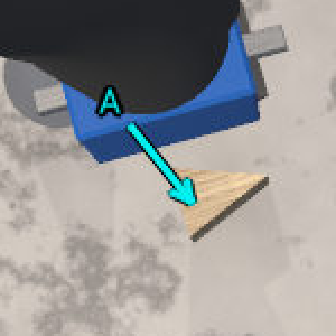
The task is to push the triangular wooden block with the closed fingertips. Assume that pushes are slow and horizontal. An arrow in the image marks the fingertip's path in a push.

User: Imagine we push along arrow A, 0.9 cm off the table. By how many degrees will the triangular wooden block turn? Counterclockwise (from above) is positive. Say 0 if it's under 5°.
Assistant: 42
